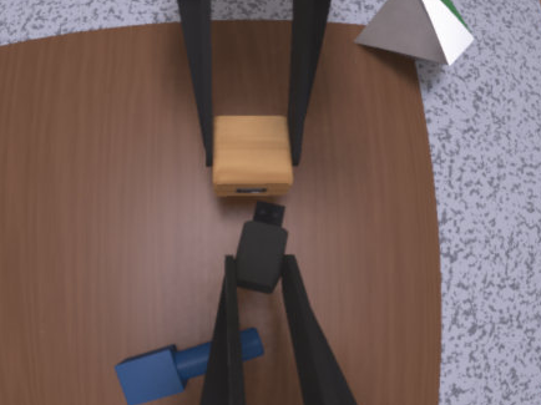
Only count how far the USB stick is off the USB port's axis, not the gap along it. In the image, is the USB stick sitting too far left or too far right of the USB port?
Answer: Right
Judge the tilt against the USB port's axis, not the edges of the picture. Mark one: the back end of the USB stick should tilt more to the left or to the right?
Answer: right
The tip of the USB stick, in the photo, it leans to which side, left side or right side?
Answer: right
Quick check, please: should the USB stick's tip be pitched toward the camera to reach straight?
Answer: Yes
